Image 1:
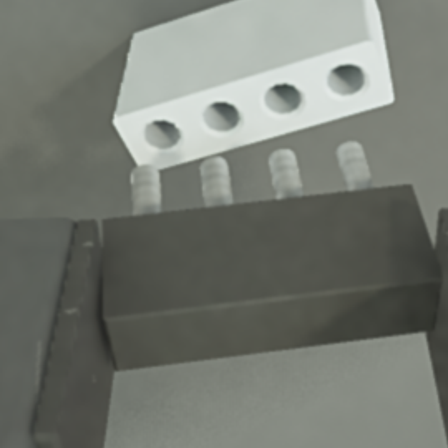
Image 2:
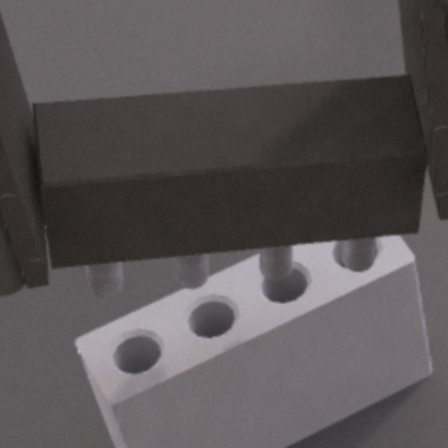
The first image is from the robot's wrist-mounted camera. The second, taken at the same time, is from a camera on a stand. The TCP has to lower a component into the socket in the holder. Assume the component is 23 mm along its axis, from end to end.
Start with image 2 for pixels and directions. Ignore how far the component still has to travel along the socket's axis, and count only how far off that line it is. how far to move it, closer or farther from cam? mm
farther, 2.1 mm
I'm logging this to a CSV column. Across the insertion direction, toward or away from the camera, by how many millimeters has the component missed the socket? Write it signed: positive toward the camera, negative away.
2.1
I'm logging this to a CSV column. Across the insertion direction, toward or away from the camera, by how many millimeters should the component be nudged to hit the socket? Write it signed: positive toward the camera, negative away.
-2.1
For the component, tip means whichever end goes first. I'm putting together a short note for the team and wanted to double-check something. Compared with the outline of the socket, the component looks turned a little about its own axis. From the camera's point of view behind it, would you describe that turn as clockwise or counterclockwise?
Clockwise
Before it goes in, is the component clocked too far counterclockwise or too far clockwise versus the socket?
clockwise
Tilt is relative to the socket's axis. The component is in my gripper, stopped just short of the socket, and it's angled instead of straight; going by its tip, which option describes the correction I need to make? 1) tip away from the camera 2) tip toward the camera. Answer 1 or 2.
2
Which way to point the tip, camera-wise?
Toward the camera.
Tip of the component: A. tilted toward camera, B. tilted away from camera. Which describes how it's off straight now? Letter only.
B
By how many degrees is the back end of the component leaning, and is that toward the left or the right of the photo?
8°, toward the right.
